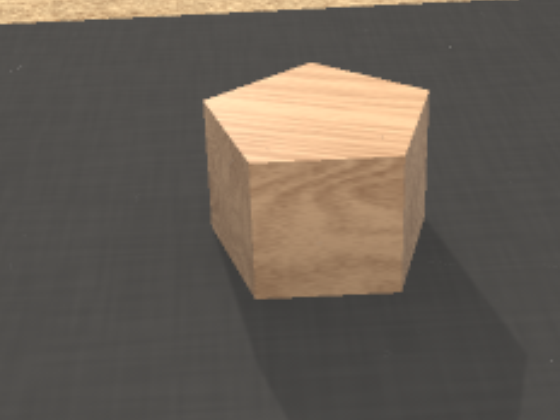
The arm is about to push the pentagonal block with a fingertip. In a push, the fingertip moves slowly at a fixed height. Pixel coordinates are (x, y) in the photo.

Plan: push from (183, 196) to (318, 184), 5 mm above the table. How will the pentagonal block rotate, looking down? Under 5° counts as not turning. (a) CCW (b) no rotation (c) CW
c
